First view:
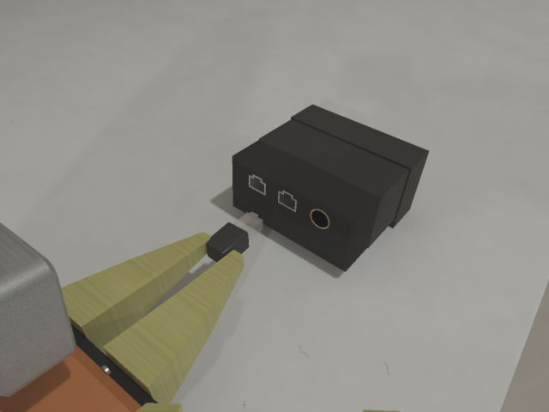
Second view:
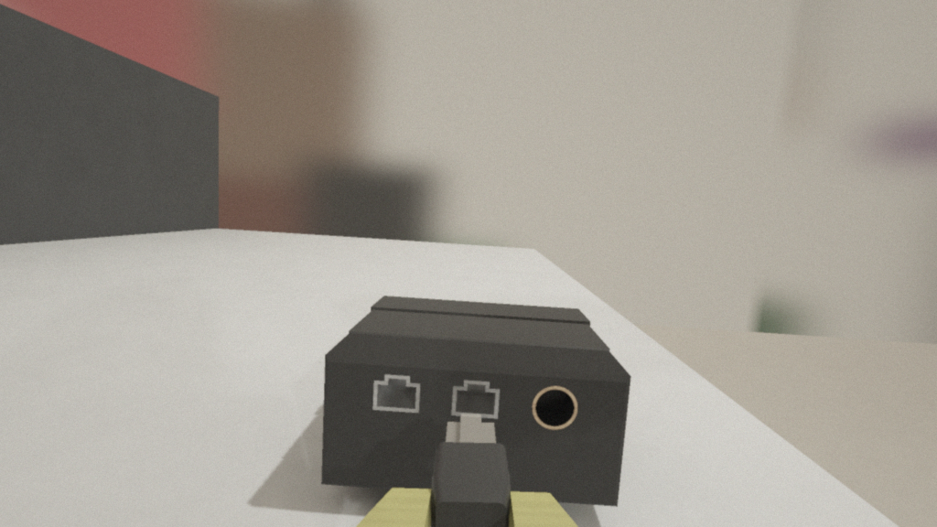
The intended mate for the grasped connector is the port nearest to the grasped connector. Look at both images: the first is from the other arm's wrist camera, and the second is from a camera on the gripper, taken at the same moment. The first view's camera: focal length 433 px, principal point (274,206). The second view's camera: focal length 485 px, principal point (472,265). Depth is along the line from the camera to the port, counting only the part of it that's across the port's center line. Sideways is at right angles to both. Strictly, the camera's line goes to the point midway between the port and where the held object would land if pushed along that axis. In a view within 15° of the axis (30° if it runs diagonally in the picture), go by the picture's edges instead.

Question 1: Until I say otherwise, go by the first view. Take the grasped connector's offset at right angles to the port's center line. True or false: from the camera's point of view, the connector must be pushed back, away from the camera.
True
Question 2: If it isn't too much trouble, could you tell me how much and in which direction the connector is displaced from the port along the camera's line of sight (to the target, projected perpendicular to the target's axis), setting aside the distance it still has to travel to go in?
2.8 mm toward the camera
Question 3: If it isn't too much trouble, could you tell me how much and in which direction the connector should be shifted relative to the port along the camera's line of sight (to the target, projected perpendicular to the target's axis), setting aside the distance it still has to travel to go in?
2.8 mm away from the camera
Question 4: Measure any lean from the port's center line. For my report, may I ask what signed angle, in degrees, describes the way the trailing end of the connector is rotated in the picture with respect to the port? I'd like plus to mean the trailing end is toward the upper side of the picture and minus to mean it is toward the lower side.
-2.9°
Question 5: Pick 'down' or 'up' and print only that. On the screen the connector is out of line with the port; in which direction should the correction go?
down
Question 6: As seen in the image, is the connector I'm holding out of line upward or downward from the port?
upward
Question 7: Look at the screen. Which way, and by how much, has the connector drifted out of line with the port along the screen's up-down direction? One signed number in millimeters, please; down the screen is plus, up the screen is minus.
-2.9 mm
